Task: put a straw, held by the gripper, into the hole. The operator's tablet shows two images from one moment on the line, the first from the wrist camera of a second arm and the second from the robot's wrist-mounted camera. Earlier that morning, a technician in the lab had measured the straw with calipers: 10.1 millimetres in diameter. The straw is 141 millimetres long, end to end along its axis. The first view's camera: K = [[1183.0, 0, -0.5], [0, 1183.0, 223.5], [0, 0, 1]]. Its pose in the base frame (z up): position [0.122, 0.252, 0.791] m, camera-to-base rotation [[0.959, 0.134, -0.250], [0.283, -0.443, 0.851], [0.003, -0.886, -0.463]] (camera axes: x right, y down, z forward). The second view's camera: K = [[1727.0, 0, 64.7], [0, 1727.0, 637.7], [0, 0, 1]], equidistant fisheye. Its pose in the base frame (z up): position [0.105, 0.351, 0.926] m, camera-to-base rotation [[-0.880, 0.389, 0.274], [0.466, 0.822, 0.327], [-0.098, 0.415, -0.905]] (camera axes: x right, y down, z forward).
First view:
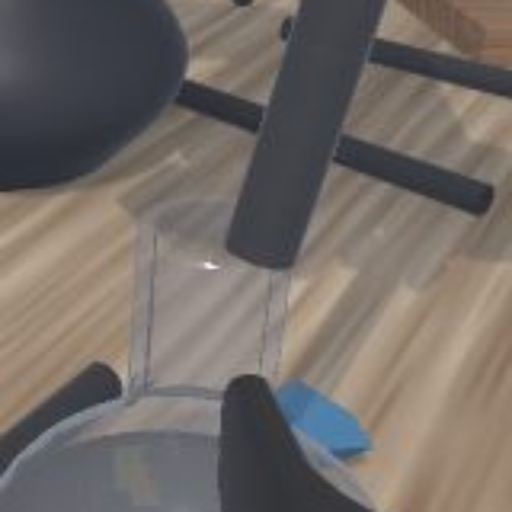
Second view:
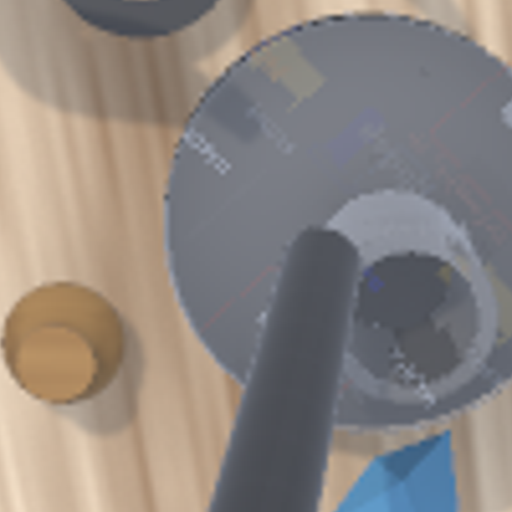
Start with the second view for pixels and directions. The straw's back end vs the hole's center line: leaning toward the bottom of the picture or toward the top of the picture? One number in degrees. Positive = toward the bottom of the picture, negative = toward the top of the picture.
+9
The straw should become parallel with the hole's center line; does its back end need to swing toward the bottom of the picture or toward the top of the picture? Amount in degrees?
9° up
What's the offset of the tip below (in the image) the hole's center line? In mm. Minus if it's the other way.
-7.4
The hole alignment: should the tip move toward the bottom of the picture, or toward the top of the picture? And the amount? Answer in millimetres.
7.4 mm down
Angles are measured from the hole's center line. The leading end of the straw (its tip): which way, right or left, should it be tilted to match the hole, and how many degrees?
Left, 7°
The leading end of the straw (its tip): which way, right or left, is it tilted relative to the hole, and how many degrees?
Right, 7°
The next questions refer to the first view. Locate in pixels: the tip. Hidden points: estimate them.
(259, 251)
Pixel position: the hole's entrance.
(216, 227)
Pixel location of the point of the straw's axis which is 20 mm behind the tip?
(305, 115)
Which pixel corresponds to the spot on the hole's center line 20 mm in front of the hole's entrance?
(228, 100)
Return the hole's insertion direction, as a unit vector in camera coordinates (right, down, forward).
[0.00, 0.89, 0.46]
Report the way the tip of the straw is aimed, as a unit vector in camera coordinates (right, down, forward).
[-0.20, 0.88, 0.43]
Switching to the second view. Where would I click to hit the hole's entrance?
(410, 319)
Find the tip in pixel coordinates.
(321, 265)
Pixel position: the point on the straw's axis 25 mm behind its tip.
(303, 344)
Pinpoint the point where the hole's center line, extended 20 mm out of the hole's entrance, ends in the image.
(425, 360)
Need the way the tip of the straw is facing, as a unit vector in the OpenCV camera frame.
[0.21, -0.54, 0.81]
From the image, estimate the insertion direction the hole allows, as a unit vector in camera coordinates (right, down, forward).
[0.10, -0.41, 0.90]
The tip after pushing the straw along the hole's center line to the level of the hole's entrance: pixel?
(320, 259)
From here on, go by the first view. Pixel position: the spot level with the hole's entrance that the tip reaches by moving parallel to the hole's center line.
(257, 274)
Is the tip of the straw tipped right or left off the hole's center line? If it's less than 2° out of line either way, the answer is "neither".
left
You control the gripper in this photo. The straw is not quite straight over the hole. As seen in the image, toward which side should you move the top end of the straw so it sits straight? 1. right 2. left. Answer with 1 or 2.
2
